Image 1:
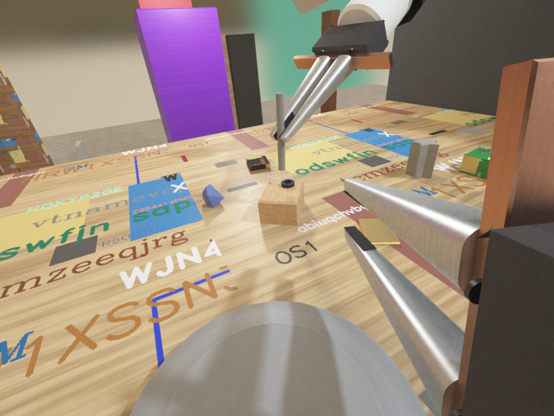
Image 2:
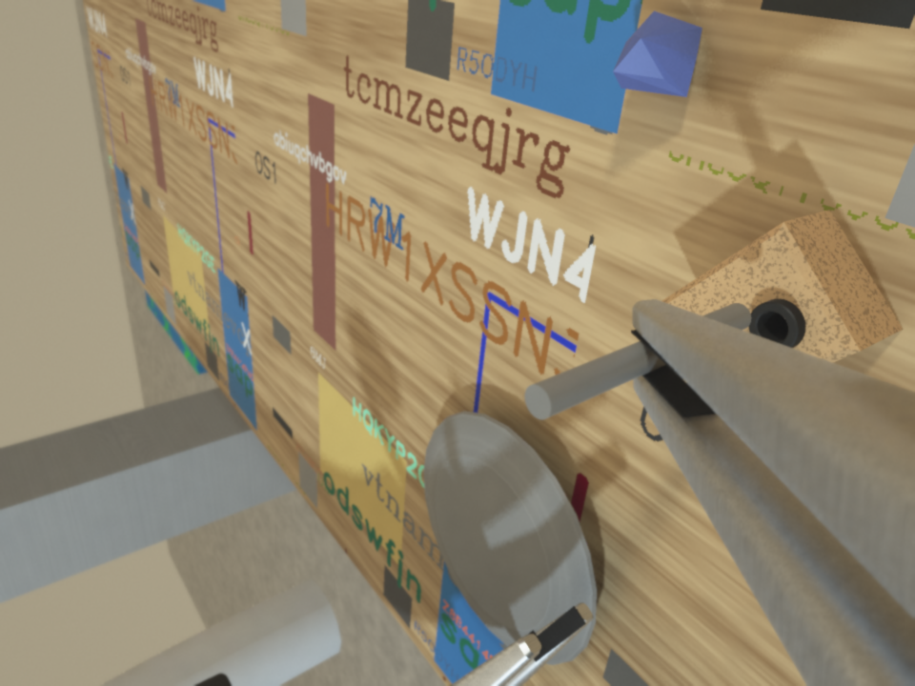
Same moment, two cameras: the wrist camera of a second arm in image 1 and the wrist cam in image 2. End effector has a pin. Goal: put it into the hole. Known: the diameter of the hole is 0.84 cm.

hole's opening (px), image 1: (287, 181)
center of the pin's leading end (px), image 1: (281, 169)
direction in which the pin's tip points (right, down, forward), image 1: [0.04, 0.87, 0.49]
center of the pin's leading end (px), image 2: (738, 316)
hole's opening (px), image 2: (771, 327)
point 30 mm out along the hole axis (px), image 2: (701, 356)
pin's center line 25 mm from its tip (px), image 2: (678, 341)
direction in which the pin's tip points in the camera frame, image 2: [0.77, -0.25, 0.58]
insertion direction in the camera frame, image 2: [0.80, -0.24, 0.55]
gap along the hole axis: 12.5 mm
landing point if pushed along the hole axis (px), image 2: (766, 305)
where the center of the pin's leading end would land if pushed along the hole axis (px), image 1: (282, 180)

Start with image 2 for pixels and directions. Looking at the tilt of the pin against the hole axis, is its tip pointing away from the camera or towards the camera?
away

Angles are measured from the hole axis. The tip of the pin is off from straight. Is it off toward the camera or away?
away

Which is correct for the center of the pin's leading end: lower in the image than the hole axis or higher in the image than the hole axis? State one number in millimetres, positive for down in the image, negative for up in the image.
-5.7
